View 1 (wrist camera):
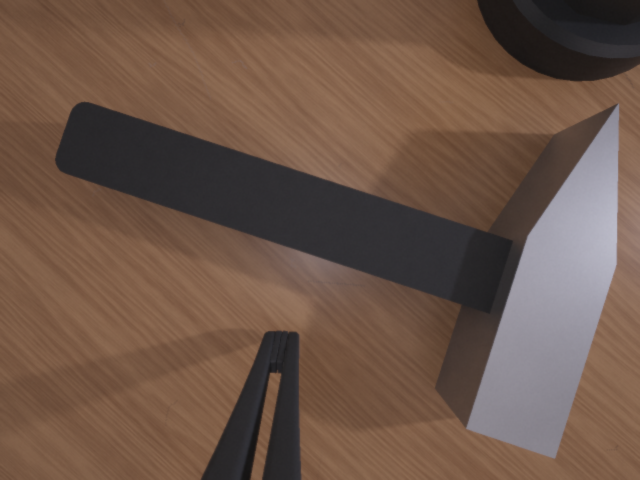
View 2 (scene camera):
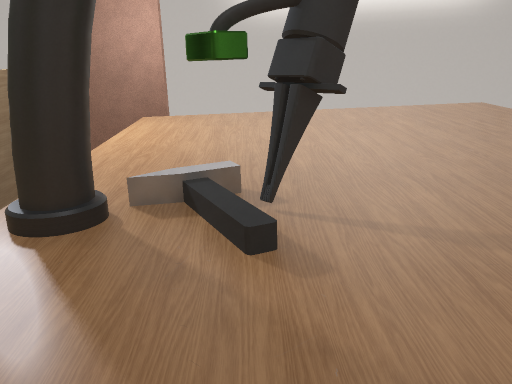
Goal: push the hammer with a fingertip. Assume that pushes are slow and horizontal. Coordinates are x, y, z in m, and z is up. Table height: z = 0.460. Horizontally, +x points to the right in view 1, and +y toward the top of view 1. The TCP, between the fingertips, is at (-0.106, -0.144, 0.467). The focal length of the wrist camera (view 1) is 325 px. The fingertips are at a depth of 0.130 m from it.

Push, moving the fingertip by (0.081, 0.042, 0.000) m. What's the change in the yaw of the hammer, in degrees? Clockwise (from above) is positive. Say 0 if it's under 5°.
40

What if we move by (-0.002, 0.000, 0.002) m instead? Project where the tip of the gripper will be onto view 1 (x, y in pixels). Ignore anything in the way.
(277, 337)
